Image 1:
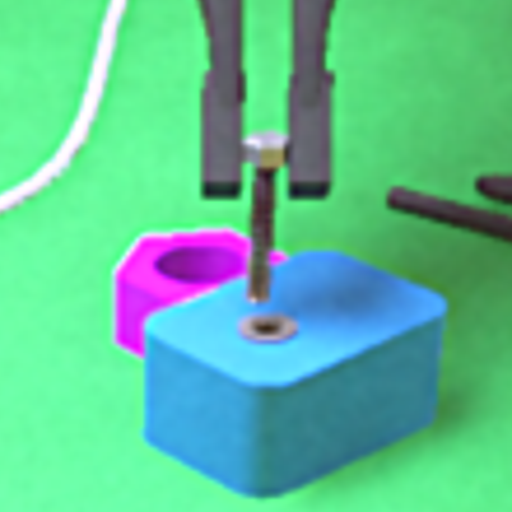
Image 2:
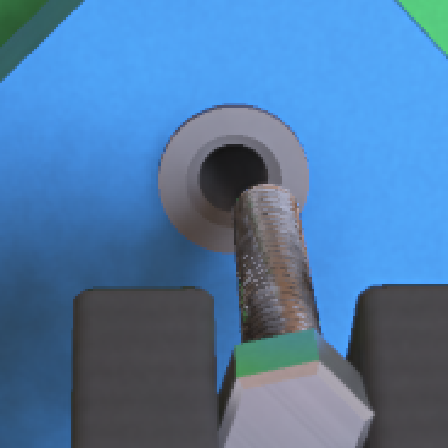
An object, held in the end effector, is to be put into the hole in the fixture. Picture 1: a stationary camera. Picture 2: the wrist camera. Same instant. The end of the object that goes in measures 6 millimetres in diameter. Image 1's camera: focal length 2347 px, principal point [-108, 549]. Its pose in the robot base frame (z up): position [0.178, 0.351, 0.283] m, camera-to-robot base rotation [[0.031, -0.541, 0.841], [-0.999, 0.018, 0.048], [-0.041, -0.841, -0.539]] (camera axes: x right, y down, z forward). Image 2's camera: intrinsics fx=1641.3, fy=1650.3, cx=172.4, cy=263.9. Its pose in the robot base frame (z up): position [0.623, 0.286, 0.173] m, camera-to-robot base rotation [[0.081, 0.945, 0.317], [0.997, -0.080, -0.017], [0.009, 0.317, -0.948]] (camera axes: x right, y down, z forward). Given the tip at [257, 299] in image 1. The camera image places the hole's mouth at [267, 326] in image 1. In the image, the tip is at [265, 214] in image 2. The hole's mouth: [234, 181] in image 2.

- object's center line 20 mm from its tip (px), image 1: [262, 216]
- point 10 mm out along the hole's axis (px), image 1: [269, 287]
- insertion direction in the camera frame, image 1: [0.04, 0.84, 0.54]
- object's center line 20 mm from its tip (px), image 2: [278, 313]
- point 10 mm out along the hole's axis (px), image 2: [239, 213]
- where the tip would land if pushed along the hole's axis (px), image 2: [261, 194]
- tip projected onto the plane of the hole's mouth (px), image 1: [256, 323]
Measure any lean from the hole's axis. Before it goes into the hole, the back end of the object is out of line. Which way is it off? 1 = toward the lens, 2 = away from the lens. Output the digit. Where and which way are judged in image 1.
2
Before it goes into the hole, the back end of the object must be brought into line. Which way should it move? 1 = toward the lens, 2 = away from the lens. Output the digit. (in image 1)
1
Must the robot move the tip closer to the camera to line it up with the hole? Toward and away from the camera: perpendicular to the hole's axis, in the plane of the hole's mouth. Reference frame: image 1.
yes
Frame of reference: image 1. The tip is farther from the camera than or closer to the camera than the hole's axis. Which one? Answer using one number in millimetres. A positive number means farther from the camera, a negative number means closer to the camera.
1.1
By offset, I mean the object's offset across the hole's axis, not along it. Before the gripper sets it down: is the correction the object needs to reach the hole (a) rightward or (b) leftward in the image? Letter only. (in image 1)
a
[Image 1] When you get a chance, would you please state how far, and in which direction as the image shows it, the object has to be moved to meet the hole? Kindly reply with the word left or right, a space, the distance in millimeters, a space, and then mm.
right 2.5 mm
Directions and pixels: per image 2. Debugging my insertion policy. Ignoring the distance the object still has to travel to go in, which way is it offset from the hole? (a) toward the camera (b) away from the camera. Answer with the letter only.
b
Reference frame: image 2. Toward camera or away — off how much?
1.6 mm away from the camera.
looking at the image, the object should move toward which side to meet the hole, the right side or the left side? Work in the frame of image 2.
the left side
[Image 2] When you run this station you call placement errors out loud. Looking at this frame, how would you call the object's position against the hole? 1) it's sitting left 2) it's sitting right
2
